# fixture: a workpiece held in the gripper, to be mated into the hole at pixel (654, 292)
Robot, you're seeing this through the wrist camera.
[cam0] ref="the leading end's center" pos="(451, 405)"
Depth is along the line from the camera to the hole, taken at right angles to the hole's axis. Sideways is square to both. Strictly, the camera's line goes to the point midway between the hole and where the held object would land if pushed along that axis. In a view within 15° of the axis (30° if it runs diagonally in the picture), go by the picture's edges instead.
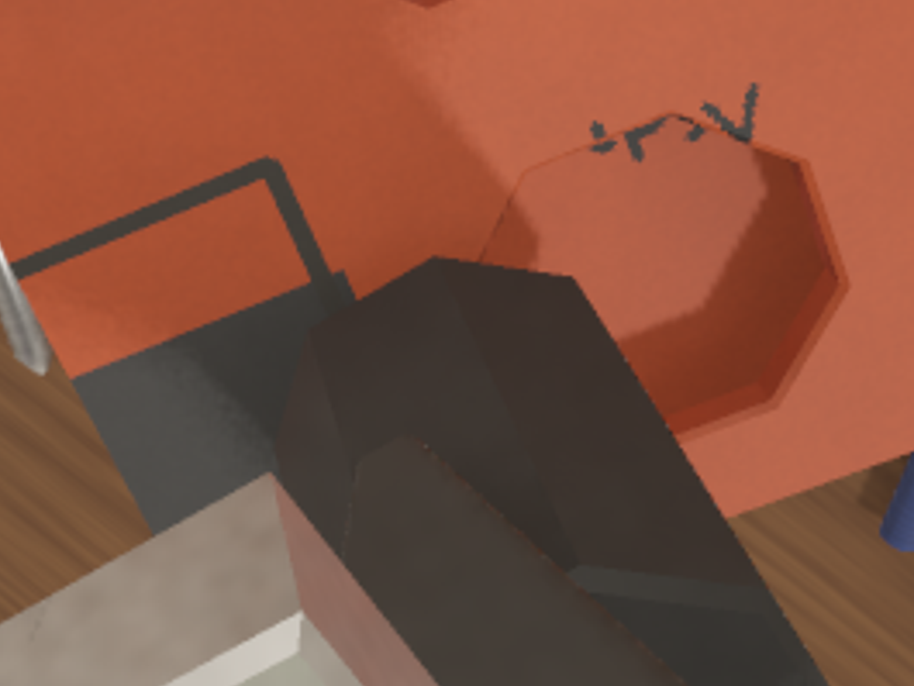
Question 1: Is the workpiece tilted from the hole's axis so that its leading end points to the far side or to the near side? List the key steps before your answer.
If it were straight, the workpiece would be seen about 32° from end-on
It's seen about 37° from end-on
Its rear end leans 37 - 32 = 5° to the far side, so its leading end points to the near side
So: near side
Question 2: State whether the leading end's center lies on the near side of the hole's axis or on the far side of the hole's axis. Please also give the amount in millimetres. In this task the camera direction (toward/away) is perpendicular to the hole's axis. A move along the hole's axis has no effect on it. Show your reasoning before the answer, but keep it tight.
Leading end at (451, 405), hole at (654, 292)
Gap along the axis ≈ 2.9 mm
Pushed straight in, it lands at (445, 388)
Its miss has a component of 0.4 px to the far side
Scale that way ≈ 10.08 px/mm
Offset = 0.4 / 10.08 = 0.0 mm
So: 0.0 mm
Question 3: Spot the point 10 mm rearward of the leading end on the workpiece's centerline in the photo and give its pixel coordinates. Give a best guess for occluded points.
(481, 475)
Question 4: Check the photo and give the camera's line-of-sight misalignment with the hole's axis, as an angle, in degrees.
31°
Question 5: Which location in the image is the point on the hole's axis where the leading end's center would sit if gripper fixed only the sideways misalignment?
(664, 307)
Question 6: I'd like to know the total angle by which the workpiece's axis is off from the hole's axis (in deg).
5°
